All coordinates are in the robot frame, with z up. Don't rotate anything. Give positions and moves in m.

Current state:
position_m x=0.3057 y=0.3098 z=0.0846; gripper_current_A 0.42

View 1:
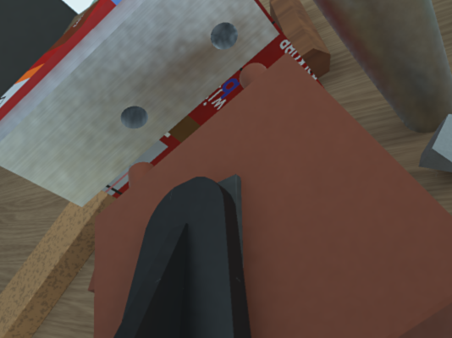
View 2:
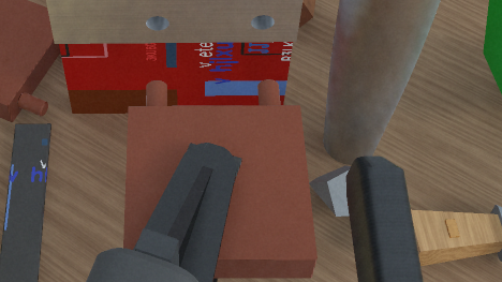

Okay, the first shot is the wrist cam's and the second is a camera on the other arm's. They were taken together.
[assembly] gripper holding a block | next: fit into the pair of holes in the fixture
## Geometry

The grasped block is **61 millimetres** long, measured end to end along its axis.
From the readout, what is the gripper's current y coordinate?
0.3098 m

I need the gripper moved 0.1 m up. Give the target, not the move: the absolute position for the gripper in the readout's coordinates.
x=0.3057 y=0.3098 z=0.1846
